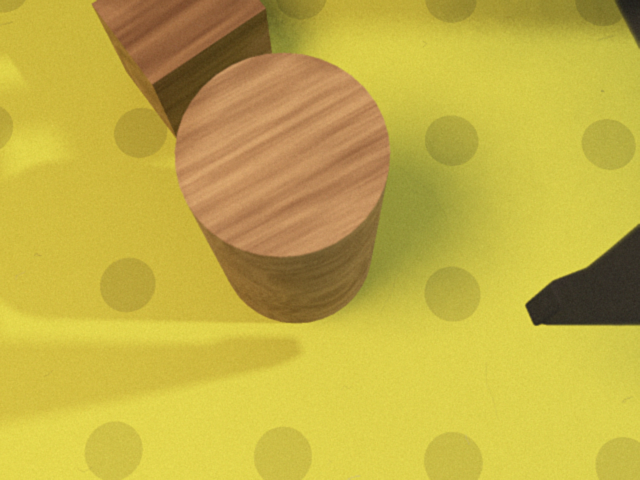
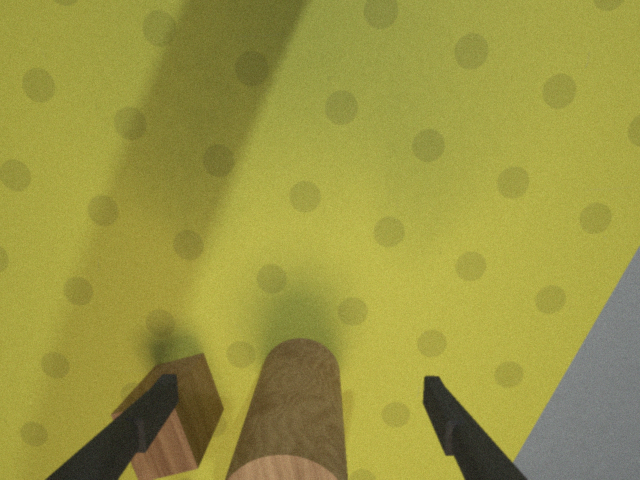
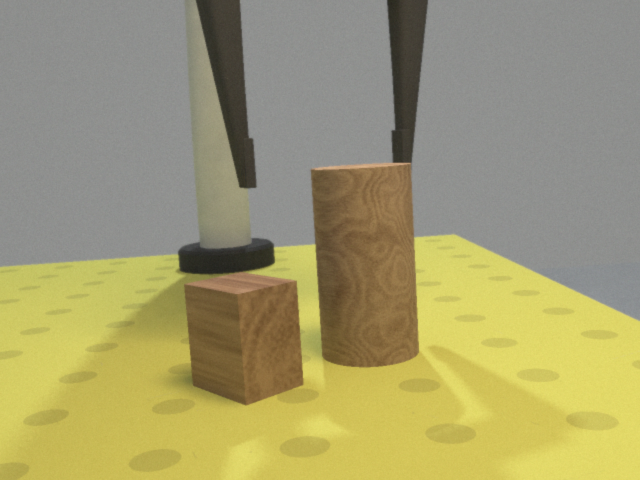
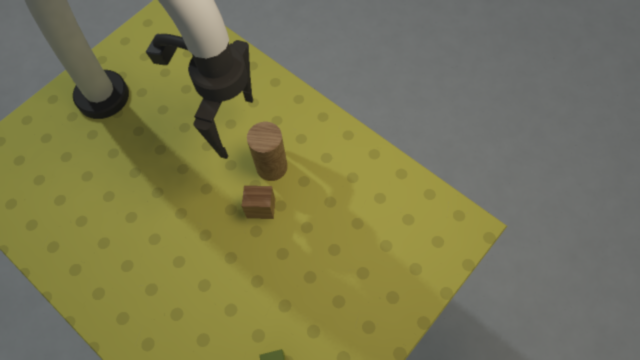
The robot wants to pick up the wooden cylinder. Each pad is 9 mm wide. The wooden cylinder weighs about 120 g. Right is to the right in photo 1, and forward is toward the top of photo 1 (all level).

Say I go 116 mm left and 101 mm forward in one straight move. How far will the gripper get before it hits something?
About 43 mm
